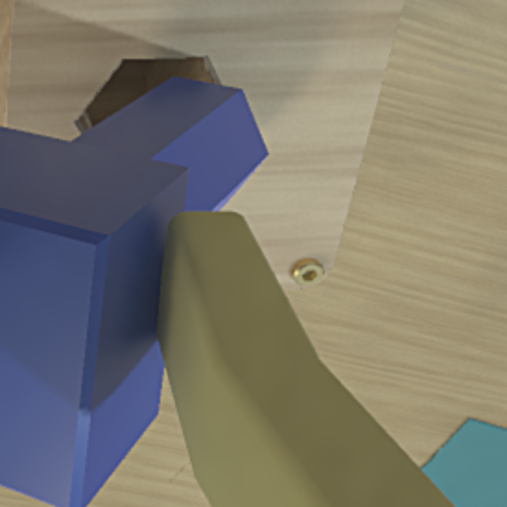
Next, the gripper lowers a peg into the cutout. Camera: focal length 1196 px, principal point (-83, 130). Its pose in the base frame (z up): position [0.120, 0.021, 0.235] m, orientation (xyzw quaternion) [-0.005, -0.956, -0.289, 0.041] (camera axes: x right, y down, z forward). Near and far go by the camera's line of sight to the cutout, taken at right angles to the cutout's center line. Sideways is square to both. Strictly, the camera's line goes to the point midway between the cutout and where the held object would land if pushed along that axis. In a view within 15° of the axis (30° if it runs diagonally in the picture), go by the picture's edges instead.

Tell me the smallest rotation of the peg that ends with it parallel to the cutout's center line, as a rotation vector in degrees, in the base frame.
[-15, -36, 0]

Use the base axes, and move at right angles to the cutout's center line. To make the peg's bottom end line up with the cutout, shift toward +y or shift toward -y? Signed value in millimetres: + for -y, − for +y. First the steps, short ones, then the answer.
Move to the right ≈ -5.3 mm, along [-0.88, -0.47, 0.00]
Move further from the camera ≈ -2.8 mm, along [-0.47, 0.88, 0.00]
y: -5.3 × -0.47 + -2.8 × 0.88 = 0.0 mm
=> 0.0

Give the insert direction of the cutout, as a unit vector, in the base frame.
[0.00, 0.00, -1.00]

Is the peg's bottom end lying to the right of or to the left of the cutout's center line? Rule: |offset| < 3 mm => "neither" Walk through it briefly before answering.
Tip at (200, 140), cutout at (156, 119)
Gap along the axis ≈ 7.0 mm
Pushed straight in, it lands at (189, 118)
Its miss has a component of 30.5 px to the right
Scale that way ≈ 5.75 px/mm
Offset = 30.5 / 5.75 = 5.3 mm
=> Right

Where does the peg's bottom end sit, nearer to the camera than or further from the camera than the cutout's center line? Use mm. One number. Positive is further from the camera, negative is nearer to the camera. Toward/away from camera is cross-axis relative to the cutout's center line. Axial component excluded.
2.8

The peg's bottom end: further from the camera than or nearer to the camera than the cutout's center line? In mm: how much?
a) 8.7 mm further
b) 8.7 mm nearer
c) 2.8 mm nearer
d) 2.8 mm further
d

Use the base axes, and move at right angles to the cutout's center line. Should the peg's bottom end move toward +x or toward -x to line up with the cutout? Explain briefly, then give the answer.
Move to the right ≈ -5.3 mm, along [-0.88, -0.47, 0.00]
Move further from the camera ≈ -2.8 mm, along [-0.47, 0.88, 0.00]
x: -5.3 × -0.88 + -2.8 × -0.47 = 6.0 mm
=> +x

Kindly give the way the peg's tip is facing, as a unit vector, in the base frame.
[-0.58, 0.25, -0.78]

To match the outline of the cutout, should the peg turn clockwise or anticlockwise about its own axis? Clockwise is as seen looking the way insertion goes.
Clockwise

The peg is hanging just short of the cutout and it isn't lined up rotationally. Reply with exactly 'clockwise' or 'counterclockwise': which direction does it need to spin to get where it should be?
clockwise

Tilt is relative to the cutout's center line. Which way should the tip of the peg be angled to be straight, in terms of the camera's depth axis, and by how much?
Toward the camera, 32°

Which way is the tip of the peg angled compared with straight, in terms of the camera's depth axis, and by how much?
Away from the camera, 32°

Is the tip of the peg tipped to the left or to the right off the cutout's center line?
Right

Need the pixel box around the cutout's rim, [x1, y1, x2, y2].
[83, 59, 229, 175]

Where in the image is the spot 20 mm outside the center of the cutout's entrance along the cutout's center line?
(186, 185)

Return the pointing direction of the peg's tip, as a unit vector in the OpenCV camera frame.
[0.51, -0.25, 0.83]

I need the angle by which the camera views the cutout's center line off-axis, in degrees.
37°

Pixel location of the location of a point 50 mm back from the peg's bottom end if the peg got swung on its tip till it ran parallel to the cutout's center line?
(301, 342)

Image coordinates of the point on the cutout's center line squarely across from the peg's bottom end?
(166, 141)
